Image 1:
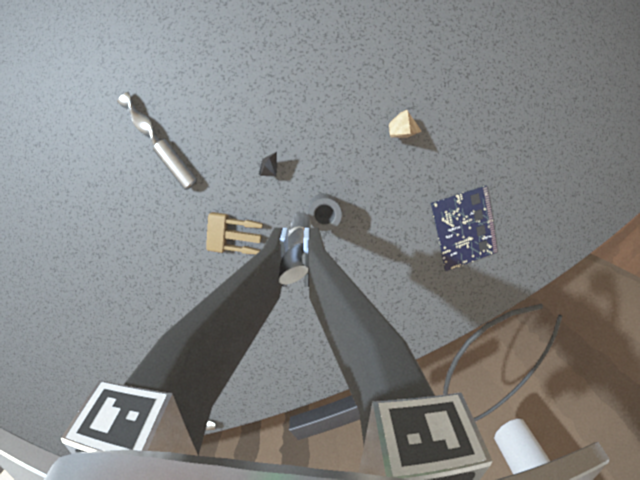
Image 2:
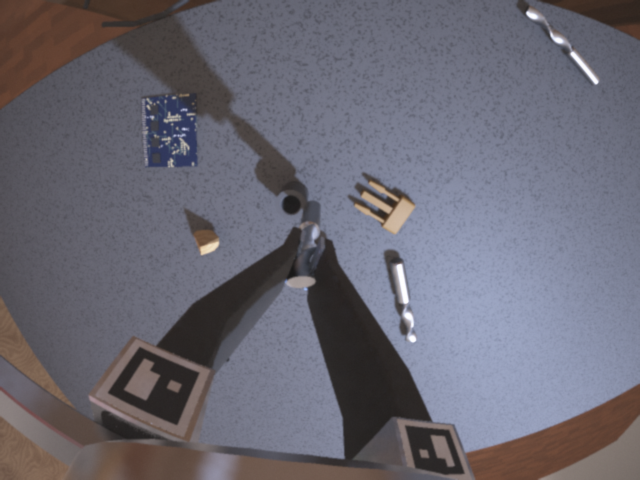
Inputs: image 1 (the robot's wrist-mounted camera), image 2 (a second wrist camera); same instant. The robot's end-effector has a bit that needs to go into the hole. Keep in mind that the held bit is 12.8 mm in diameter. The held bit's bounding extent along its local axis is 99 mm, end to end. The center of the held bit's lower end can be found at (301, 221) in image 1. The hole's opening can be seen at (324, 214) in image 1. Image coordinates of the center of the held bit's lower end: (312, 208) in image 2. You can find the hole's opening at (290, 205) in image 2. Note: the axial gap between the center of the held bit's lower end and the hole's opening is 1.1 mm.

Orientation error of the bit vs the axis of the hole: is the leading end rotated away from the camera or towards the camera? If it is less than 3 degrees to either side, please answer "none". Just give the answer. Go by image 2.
none
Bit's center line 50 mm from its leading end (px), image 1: (298, 241)
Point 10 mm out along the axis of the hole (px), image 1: (325, 217)
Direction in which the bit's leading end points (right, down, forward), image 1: [0.00, -0.26, 0.97]
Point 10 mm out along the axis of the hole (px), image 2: (288, 209)
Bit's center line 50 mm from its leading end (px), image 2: (308, 236)
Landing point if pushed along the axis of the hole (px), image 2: (312, 207)
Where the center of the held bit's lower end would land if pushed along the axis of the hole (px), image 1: (301, 220)
